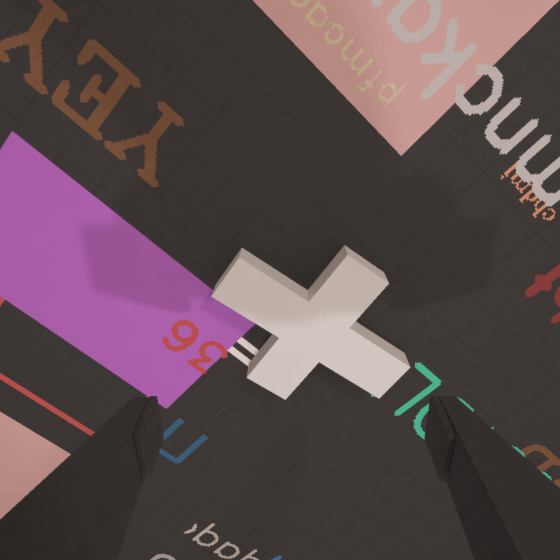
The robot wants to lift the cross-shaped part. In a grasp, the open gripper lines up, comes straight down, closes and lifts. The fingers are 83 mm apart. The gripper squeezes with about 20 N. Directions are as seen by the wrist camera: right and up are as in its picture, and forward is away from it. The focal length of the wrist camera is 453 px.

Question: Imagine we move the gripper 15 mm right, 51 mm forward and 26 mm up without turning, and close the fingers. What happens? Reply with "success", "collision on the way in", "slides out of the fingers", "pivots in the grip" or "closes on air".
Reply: success

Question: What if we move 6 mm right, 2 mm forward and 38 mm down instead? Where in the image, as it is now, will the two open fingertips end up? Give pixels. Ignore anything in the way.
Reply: [181, 533] and [442, 534]

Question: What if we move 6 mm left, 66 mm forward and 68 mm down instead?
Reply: [186, 522] and [367, 522]

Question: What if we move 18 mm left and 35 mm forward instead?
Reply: [139, 390] and [352, 389]
